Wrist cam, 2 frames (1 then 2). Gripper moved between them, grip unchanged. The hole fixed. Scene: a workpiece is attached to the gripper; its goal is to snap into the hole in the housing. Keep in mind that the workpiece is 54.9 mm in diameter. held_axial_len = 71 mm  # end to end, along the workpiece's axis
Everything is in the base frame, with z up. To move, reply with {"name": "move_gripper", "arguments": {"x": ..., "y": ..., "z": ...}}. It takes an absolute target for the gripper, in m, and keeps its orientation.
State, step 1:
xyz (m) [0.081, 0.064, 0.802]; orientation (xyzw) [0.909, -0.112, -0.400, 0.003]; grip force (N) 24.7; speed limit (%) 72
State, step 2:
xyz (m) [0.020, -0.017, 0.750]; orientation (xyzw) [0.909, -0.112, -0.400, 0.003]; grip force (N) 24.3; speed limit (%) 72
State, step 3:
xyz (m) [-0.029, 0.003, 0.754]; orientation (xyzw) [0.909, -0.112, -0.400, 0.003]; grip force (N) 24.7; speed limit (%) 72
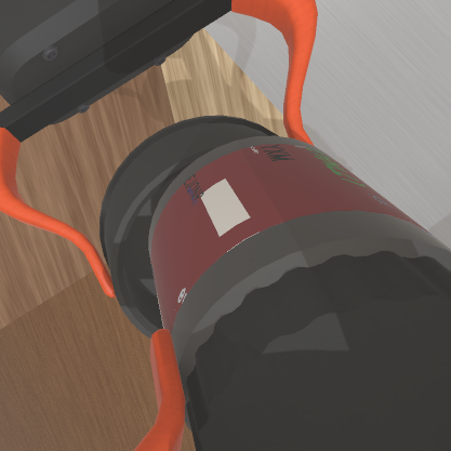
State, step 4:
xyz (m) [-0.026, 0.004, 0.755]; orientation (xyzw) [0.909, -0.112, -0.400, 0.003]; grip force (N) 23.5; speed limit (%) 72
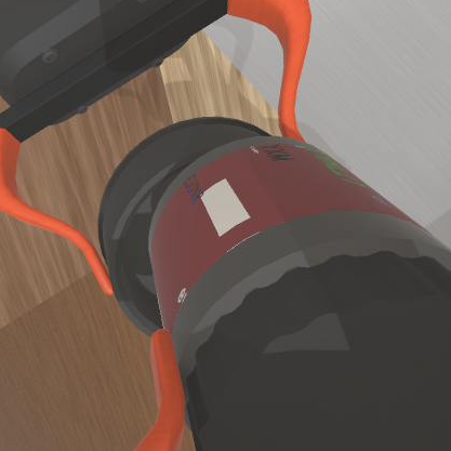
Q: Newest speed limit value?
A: 72%
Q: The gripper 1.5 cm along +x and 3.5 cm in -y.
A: {"name": "move_gripper", "arguments": {"x": -0.011, "y": -0.031, "z": 0.755}}
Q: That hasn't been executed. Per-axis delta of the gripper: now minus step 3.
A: [0.003, 0.001, 0.001]
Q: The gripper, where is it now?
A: [-0.026, 0.004, 0.755]
